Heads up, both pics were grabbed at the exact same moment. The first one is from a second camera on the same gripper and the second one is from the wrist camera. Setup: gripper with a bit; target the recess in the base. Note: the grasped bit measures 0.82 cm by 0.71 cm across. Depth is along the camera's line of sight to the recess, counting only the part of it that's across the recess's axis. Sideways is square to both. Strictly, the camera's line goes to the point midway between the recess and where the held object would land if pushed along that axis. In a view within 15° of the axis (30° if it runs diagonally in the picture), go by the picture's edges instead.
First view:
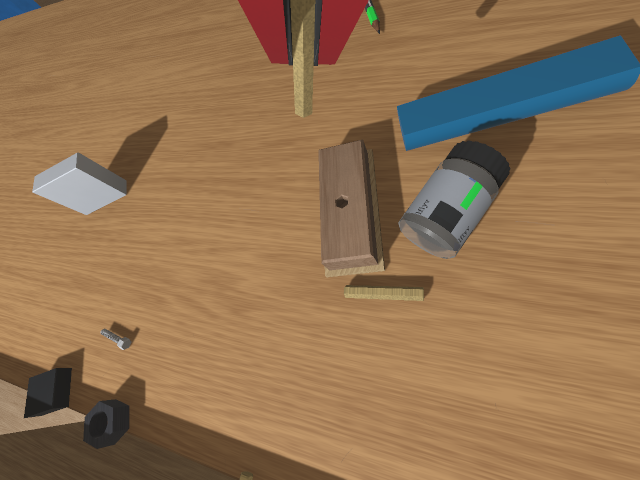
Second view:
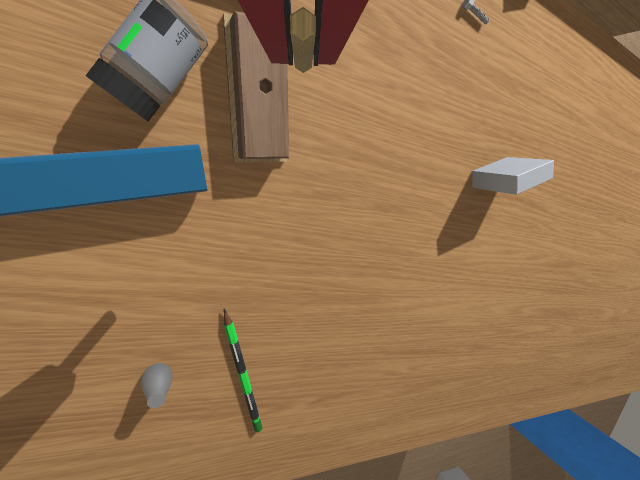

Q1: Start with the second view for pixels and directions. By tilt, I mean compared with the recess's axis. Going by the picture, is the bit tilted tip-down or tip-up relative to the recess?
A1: tip-down
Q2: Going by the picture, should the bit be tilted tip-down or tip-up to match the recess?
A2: tip-up
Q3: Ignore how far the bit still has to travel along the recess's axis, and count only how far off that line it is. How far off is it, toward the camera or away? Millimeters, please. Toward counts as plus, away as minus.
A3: +5 mm
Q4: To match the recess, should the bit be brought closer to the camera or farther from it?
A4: Farther
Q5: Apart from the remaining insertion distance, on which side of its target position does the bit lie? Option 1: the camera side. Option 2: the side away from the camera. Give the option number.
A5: 1
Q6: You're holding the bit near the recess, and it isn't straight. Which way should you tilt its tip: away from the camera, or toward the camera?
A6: toward
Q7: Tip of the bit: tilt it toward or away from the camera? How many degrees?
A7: Toward, 19.1°
